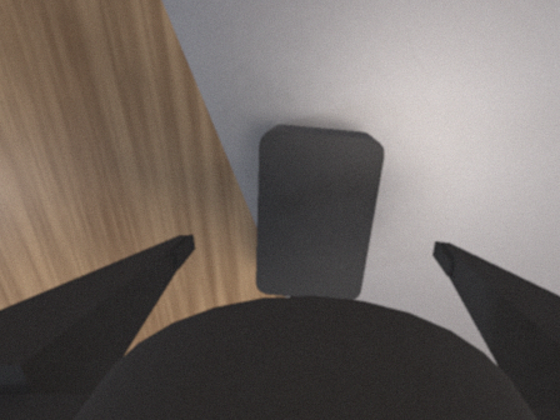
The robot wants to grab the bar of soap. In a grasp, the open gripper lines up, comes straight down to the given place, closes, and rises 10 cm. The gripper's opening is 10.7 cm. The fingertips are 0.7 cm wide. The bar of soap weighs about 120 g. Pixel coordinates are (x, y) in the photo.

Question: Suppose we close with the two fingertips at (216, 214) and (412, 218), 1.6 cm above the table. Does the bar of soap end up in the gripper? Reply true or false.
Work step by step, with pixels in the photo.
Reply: Way in: clear.
The fingers overlap it by 1.1 cm from their tips.
Width at the pads: 5.9 cm
Once gripped, the pads press on it head-on.
Weight: about 120 g
Center of mass: (315, 214), 0.1 cm horizontally from the middle of where it's gripped
The pads can hold that.
Answer: true
